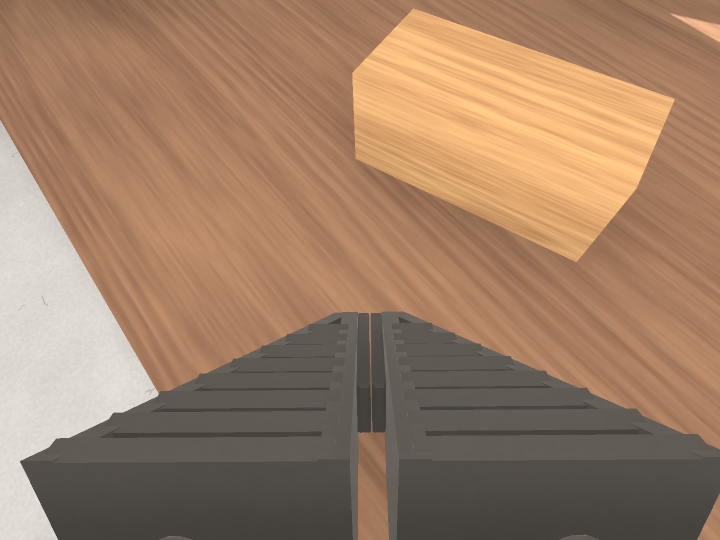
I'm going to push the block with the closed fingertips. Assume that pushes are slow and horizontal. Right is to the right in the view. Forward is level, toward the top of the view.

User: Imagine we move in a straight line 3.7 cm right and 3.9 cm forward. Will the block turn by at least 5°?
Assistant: Yes

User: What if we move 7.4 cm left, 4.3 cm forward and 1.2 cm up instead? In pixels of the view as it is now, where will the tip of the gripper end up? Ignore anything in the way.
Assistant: (28, 130)
